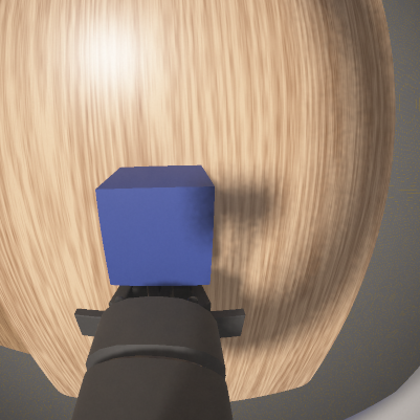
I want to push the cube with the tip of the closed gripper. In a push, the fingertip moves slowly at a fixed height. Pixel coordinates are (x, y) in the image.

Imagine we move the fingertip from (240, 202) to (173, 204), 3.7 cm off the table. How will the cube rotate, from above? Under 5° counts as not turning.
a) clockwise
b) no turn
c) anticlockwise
c
